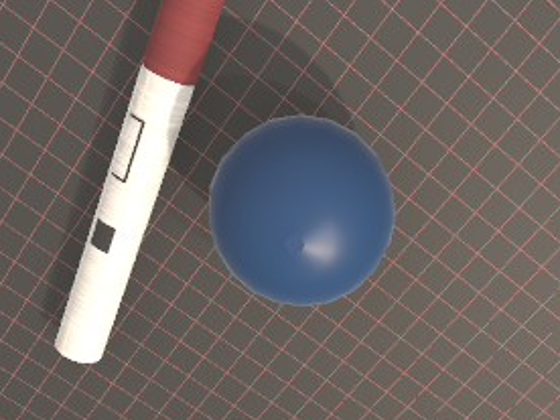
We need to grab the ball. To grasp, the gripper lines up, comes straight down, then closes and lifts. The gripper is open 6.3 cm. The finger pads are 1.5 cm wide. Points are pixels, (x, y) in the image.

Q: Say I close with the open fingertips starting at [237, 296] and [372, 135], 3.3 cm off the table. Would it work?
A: Yes
